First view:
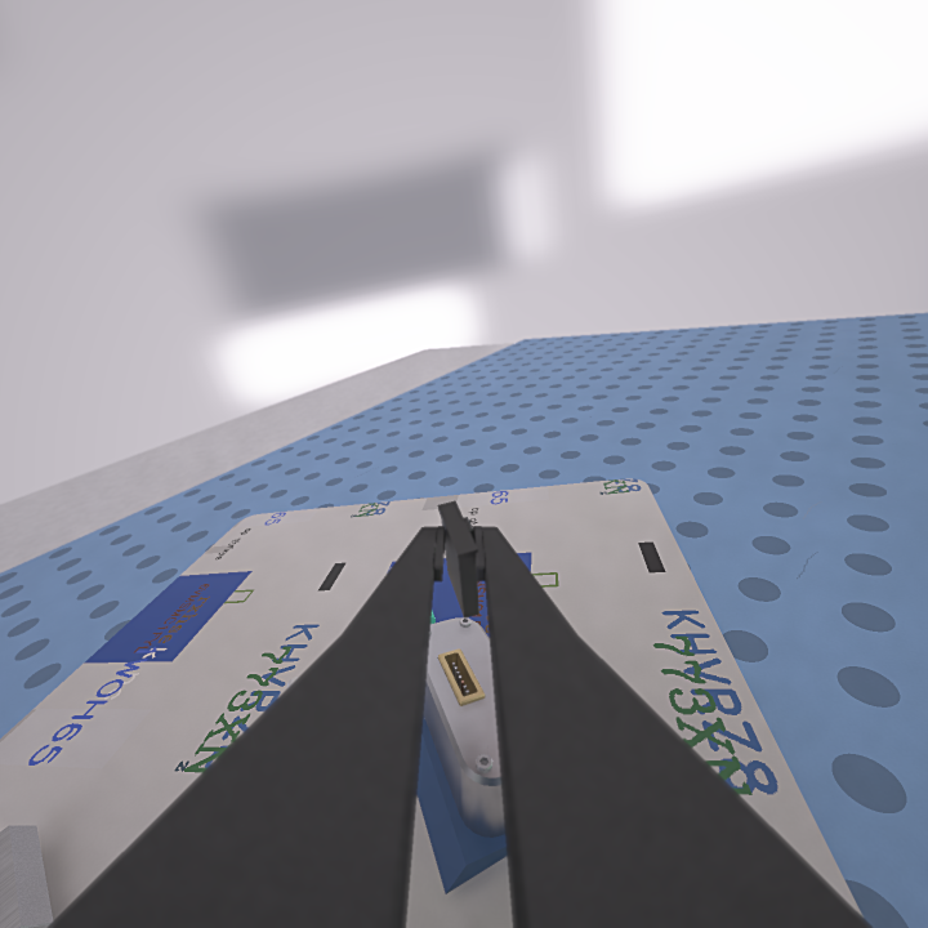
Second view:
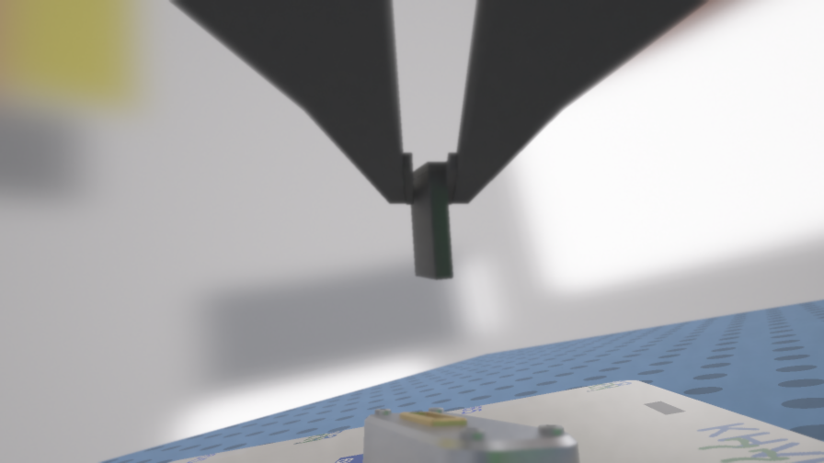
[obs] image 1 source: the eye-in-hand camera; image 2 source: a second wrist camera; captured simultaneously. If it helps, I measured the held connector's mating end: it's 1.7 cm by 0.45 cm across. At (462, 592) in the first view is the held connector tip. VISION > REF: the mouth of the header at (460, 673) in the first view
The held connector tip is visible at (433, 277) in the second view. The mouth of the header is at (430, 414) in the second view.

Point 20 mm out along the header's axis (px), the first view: (460, 620)
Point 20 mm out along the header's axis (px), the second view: (430, 324)

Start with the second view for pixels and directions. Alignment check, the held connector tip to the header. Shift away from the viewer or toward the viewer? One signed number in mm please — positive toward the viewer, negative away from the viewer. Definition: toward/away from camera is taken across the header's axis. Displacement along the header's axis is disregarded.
-2
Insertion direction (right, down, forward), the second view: [0.00, 0.95, -0.33]
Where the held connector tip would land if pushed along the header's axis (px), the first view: (462, 677)
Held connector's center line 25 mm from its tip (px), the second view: (426, 176)

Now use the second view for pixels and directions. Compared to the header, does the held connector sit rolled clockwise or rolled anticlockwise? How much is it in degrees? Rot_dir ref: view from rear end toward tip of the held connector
Clockwise, 5 degrees
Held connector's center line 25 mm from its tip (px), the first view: (457, 530)

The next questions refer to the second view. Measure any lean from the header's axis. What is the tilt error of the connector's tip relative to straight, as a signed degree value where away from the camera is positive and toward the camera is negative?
+17°

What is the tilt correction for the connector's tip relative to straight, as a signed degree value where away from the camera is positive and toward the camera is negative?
-17°

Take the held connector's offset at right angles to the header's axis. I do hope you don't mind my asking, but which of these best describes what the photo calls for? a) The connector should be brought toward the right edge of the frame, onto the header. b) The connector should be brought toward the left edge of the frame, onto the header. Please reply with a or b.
b

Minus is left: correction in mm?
-1 mm

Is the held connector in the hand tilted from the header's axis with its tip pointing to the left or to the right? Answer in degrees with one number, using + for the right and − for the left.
3

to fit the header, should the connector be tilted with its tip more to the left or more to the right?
left
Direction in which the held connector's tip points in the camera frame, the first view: [0.06, 0.80, 0.60]
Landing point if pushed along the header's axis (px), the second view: (434, 415)

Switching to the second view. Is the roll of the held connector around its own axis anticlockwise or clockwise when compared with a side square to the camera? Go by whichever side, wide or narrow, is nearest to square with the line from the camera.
Anticlockwise
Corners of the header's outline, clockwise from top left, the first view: (443, 656), (457, 652), (478, 692), (463, 697)

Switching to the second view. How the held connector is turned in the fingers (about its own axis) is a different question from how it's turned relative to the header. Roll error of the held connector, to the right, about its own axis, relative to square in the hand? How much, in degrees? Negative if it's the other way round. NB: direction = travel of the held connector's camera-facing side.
17

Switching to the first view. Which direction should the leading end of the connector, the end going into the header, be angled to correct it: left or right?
left

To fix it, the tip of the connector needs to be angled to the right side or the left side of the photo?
It needs to be angled to the left side.
